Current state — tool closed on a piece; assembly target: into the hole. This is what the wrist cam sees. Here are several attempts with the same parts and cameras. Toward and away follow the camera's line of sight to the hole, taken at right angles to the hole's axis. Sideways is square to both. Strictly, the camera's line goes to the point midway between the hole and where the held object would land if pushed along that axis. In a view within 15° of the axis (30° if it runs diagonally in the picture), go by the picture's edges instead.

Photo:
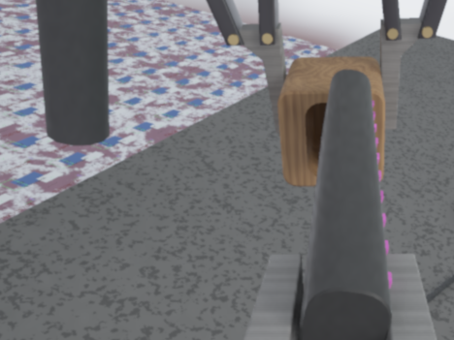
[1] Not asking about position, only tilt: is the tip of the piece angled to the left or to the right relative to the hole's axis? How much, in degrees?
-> 0°
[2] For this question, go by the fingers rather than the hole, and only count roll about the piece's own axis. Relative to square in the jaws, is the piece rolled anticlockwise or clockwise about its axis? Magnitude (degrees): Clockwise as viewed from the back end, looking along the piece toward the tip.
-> 11° clockwise
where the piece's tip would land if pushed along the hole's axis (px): [346, 108]
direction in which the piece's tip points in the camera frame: [0.00, -0.51, 0.86]

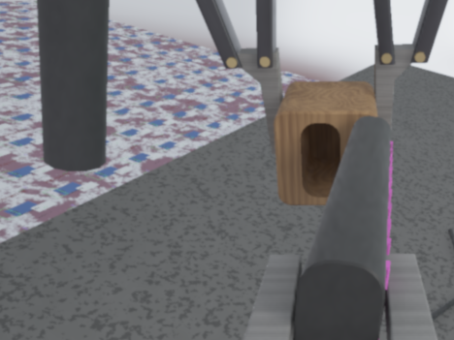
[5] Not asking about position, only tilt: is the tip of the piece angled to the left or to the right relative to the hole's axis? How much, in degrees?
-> 5° right
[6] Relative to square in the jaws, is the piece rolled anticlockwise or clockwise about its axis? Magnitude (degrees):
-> 7° clockwise
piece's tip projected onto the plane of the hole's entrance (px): [368, 151]
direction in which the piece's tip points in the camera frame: [0.07, -0.36, 0.93]

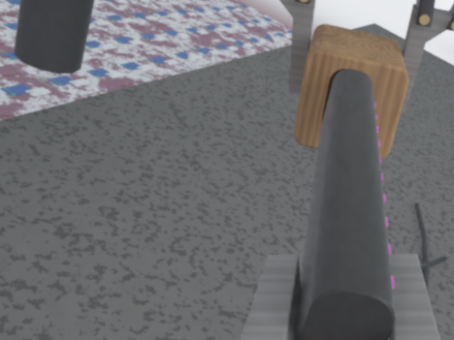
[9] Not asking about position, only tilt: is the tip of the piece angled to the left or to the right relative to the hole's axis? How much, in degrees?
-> 0°
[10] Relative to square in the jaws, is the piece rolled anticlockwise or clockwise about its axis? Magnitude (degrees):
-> 16° clockwise
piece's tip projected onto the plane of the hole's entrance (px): [346, 97]
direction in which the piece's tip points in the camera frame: [0.00, -0.51, 0.86]

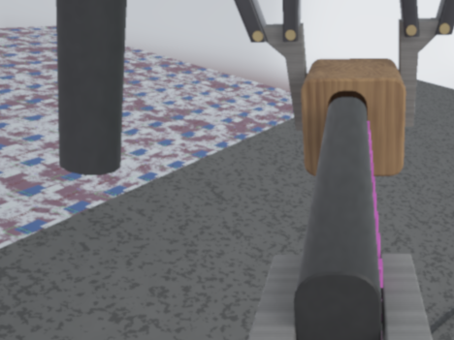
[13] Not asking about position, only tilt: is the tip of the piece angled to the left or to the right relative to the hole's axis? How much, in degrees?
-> 0°
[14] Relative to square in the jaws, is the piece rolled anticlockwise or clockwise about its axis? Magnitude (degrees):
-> 0°
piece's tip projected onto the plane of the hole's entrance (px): [347, 130]
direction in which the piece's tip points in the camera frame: [0.01, -0.42, 0.91]

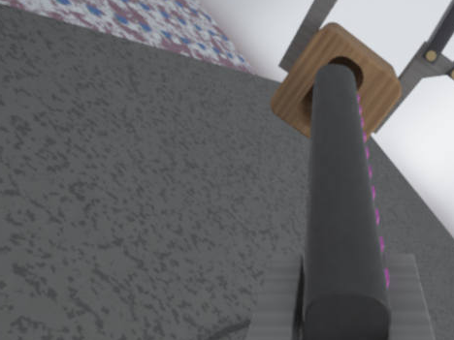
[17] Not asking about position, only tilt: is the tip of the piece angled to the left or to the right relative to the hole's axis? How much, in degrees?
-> 4° left
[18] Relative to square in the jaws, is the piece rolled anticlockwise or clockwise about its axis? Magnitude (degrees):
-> 7° clockwise
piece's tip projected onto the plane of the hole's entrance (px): [334, 98]
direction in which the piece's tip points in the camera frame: [-0.04, -0.53, 0.85]

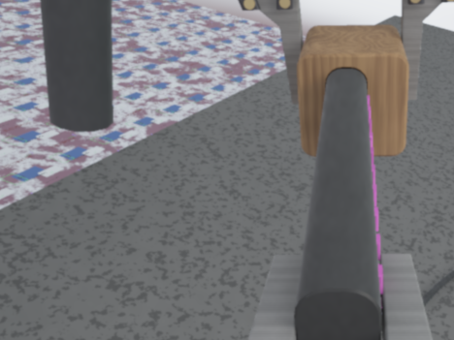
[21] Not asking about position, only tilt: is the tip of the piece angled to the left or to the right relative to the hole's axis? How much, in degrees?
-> 0°
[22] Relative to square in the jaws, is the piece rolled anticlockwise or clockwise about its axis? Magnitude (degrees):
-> 0°
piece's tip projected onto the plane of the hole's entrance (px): [346, 109]
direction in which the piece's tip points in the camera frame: [0.00, -0.51, 0.86]

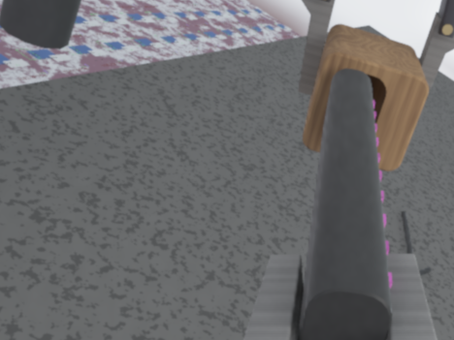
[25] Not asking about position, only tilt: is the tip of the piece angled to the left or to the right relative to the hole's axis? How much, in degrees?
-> 0°
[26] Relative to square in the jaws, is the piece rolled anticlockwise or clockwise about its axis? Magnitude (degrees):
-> 12° clockwise
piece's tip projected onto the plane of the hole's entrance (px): [346, 107]
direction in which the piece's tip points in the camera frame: [0.00, -0.51, 0.86]

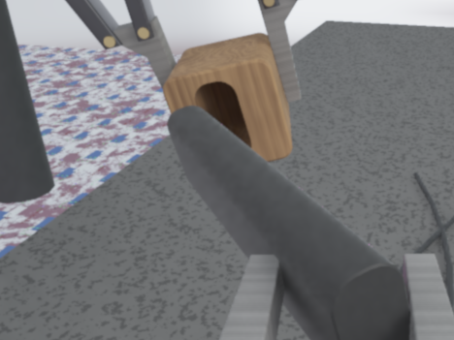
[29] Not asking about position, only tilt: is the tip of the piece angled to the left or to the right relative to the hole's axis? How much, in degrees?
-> 18° left
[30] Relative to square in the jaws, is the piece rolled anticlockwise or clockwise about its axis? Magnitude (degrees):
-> 12° anticlockwise
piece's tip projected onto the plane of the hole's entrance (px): [200, 136]
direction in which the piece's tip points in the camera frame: [-0.48, -0.37, 0.80]
